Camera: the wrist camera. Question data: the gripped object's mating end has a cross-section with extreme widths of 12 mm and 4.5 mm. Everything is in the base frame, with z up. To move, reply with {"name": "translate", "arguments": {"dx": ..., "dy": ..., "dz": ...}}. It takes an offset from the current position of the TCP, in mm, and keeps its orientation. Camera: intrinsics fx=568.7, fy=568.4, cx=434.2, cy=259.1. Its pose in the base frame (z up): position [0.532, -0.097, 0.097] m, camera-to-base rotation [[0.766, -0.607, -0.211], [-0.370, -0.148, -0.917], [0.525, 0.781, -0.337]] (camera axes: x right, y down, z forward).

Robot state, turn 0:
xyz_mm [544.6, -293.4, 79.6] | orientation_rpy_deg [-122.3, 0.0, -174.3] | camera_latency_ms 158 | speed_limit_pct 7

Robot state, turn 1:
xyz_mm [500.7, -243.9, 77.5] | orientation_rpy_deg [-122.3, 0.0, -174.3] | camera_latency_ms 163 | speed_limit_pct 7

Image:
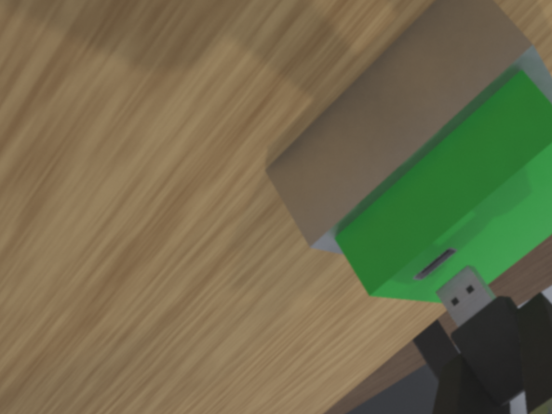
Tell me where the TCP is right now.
[500.7, -243.9, 77.5]
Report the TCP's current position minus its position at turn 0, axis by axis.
[-43.9, 49.5, -2.1]
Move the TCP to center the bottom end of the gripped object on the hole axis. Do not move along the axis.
{"name": "translate", "arguments": {"dx": -1.5, "dy": 3.0, "dz": 0.0}}
